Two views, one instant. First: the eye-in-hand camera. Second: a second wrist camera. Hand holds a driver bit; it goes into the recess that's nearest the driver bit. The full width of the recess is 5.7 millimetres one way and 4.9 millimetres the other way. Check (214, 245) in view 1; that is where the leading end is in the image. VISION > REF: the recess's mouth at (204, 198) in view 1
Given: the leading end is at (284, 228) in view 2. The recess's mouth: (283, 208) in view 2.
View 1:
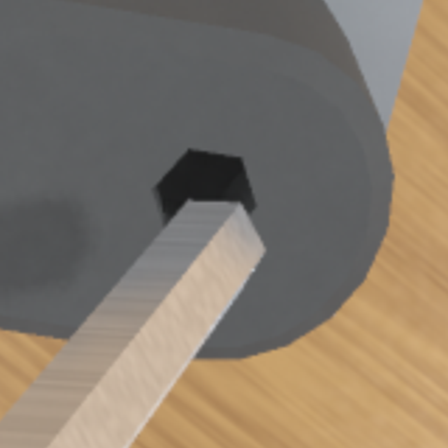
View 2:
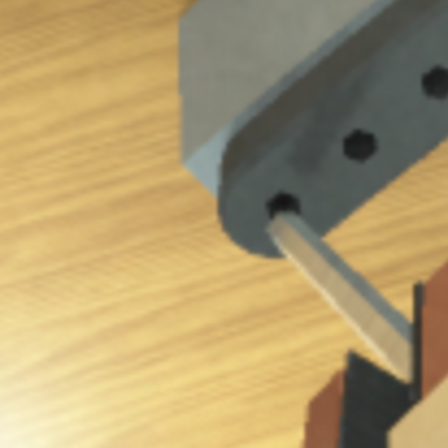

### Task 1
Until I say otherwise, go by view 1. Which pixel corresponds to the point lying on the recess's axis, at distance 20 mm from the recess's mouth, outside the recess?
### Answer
(236, 347)
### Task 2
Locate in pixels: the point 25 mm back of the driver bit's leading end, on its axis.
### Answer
(86, 410)
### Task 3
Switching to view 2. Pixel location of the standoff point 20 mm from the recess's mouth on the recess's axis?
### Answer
(285, 270)
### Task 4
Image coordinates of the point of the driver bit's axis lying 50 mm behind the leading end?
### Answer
(398, 343)
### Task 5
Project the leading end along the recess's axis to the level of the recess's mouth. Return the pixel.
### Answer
(283, 208)
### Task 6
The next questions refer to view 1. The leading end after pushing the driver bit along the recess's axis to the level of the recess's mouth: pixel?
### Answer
(204, 198)
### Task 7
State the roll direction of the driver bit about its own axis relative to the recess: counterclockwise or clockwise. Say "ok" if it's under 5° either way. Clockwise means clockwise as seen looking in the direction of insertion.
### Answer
counterclockwise
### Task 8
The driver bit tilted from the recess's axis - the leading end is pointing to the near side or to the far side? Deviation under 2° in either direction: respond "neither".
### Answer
far side
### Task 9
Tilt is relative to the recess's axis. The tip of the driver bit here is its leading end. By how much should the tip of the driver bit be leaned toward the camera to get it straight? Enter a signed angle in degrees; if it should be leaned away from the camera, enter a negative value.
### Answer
8°
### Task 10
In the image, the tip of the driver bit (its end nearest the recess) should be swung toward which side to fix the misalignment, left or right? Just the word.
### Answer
left
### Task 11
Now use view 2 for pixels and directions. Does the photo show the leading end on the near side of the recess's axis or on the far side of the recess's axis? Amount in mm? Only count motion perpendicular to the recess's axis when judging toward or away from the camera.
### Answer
0.0 mm
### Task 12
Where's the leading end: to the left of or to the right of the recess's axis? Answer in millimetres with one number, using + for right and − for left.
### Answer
0.0
